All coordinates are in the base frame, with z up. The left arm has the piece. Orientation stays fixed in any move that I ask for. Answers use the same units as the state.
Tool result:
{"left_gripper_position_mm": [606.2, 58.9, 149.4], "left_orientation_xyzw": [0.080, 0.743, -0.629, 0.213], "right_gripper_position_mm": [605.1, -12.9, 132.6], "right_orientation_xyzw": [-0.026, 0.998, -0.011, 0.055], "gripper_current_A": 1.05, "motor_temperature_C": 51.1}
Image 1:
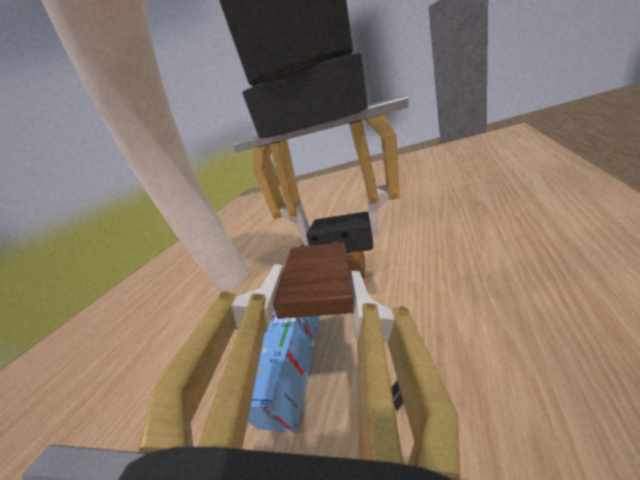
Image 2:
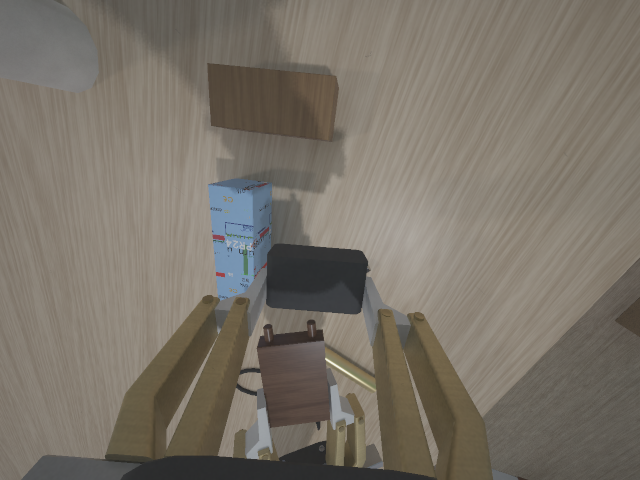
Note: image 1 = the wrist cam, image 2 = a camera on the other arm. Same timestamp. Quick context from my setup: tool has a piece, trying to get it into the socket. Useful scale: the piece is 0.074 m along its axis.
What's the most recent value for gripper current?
1.05 A
